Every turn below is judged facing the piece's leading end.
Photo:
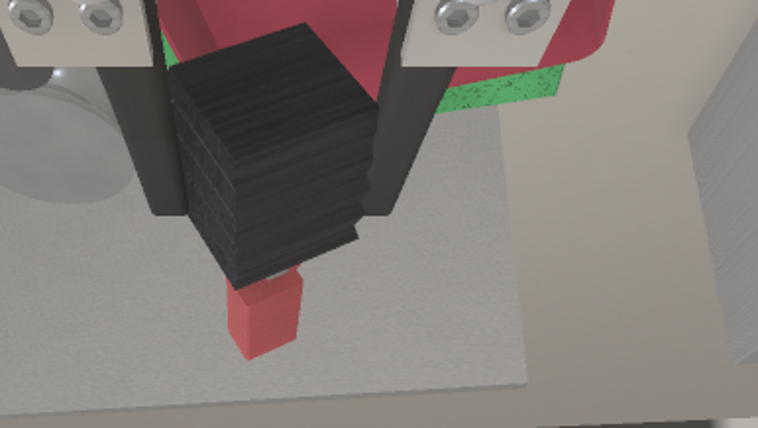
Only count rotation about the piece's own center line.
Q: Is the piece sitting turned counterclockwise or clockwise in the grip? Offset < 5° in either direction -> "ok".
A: Clockwise
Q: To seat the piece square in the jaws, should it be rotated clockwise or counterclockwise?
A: Counterclockwise
